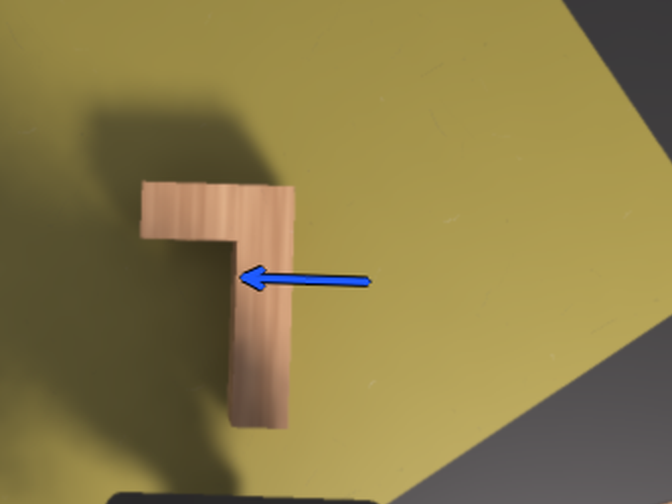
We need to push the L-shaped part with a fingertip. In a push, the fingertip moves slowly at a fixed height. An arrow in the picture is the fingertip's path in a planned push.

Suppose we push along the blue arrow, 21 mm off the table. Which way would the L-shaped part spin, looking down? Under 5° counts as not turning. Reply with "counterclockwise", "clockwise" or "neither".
neither
